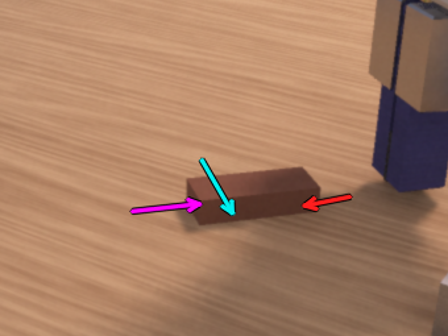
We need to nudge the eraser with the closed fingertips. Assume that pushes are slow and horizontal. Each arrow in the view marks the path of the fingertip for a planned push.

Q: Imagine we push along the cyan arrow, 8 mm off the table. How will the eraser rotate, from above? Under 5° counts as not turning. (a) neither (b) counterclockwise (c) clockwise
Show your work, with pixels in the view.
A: The push goes from [201, 160] to [232, 212].
In the view, it goes mostly down.
The center of mass is at [252, 195].
The push's line passes left of the center of mass.
Pushing down, left of the center of mass, turns it counterclockwise.
Answer: b
